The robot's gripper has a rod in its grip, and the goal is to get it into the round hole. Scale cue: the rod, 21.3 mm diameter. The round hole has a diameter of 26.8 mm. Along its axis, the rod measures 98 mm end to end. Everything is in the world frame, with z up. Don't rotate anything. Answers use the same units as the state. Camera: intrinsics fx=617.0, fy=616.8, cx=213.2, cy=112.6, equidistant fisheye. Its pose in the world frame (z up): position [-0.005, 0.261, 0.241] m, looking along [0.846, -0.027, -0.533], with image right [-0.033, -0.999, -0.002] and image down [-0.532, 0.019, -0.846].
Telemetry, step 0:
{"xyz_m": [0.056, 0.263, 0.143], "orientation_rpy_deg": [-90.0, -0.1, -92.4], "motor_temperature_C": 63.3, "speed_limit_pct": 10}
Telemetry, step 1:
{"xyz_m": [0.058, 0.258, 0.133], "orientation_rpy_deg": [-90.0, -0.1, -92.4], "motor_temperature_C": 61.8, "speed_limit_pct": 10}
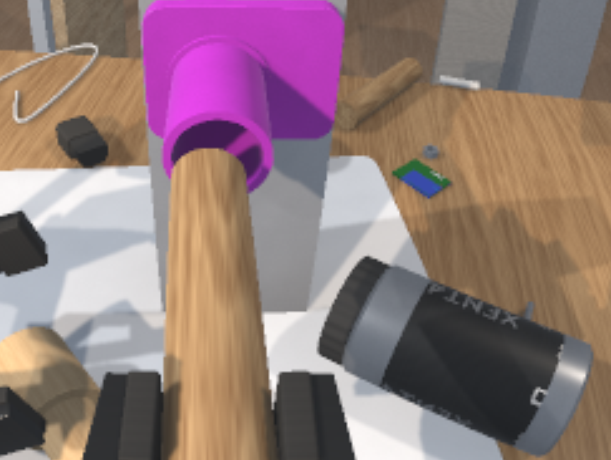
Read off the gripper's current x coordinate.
0.058 m

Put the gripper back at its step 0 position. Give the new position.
[0.056, 0.263, 0.143]

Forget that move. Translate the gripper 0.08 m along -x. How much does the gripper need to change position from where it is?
[-0.080, 0.000, 0.000]

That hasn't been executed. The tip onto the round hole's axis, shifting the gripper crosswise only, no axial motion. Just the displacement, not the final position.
[0.000, -0.003, 0.003]
